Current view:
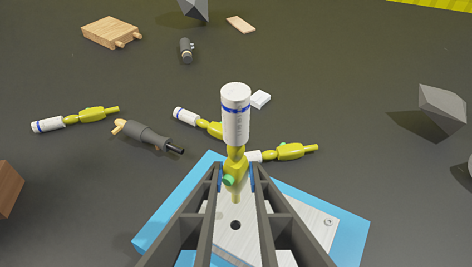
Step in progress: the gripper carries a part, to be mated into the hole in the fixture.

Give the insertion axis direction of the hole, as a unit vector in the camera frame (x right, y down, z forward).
[0.00, 0.70, 0.71]
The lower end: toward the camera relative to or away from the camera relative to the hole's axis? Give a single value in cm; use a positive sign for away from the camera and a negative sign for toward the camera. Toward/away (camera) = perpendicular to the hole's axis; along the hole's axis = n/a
0.61
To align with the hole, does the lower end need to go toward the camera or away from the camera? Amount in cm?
0.61 cm toward
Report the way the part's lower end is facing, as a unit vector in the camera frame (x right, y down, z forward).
[0.00, 0.70, 0.71]
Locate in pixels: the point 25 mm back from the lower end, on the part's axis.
[235, 172]
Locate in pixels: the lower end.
[235, 199]
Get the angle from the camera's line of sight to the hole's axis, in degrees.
27
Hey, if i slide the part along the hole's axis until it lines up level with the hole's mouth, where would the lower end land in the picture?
[235, 215]
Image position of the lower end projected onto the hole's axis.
[235, 209]
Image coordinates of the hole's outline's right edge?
[240, 224]
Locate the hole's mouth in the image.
[235, 224]
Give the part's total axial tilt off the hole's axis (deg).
0
